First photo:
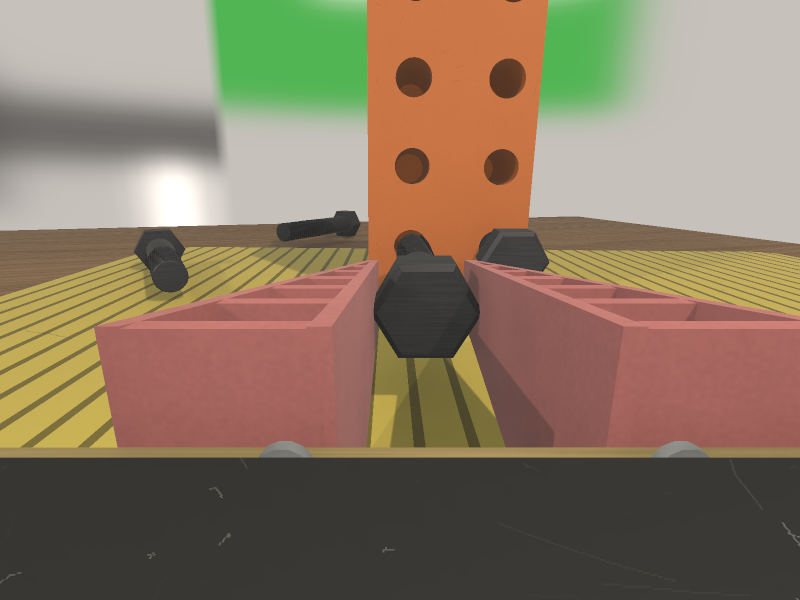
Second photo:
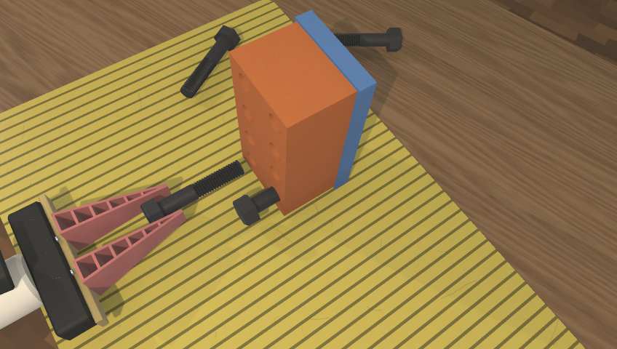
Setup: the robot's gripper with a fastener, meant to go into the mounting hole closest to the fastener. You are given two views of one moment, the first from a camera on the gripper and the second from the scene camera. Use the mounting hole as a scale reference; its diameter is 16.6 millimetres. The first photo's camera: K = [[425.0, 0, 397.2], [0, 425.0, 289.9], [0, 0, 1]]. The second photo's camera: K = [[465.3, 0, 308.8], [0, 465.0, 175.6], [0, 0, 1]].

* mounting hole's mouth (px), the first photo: (410, 246)
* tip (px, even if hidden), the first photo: (413, 249)
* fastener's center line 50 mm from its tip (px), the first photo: (418, 273)
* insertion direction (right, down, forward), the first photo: [0.00, -0.26, 0.97]
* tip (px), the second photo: (240, 167)
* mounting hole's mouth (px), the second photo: (252, 160)
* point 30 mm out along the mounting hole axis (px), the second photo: (224, 174)
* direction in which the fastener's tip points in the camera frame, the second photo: [0.83, -0.47, 0.30]
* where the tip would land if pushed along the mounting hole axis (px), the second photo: (252, 160)
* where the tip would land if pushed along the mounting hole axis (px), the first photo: (412, 245)

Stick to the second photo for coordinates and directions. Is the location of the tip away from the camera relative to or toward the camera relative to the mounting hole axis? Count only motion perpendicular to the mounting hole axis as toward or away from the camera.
toward

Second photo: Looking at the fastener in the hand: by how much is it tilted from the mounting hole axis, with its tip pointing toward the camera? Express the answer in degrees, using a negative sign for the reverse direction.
0

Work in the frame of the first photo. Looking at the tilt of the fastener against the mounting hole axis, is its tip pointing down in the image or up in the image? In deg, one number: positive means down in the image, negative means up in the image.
0

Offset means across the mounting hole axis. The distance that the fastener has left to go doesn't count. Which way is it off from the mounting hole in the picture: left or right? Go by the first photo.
Right
